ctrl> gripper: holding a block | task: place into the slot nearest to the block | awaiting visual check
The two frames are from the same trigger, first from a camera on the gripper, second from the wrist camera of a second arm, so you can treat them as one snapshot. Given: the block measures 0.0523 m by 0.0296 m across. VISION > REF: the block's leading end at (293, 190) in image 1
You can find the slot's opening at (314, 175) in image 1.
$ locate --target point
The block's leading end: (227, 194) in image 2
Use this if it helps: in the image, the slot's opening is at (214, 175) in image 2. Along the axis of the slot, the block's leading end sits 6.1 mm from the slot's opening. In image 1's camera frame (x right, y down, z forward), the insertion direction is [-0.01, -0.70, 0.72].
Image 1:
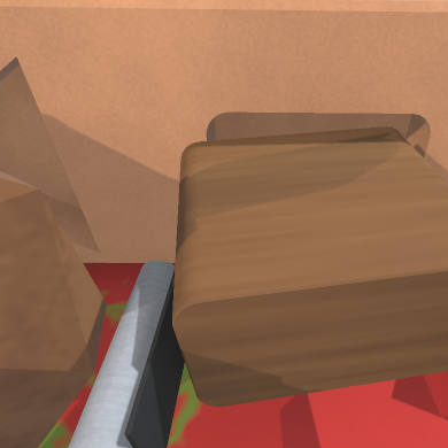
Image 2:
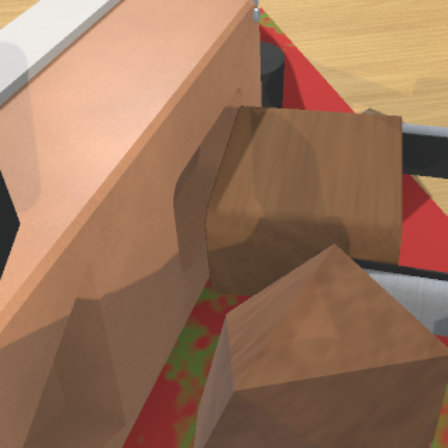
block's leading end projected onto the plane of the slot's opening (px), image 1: (292, 178)

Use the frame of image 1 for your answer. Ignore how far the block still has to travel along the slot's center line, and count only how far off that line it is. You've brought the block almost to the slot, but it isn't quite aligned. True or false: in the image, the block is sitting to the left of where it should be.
True

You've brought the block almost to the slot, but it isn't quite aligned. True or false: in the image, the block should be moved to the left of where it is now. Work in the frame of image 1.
False
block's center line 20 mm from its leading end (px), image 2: (298, 199)
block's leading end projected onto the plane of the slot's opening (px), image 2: (206, 190)

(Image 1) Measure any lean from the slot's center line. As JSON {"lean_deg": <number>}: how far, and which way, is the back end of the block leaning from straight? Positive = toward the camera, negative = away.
{"lean_deg": -2}
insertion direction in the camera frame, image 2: [-0.96, -0.15, 0.23]
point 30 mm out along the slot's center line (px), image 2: (315, 192)
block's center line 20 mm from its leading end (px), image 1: (310, 239)

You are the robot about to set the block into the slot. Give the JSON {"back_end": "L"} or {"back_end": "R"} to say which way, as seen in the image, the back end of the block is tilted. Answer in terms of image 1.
{"back_end": "R"}
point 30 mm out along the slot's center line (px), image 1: (327, 248)
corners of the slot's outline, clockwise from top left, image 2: (242, 81), (246, 165), (182, 281), (171, 188)
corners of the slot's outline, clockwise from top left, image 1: (203, 111), (437, 113), (402, 225), (217, 224)

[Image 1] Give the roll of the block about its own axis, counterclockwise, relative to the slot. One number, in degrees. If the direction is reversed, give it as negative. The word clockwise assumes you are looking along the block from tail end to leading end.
+1
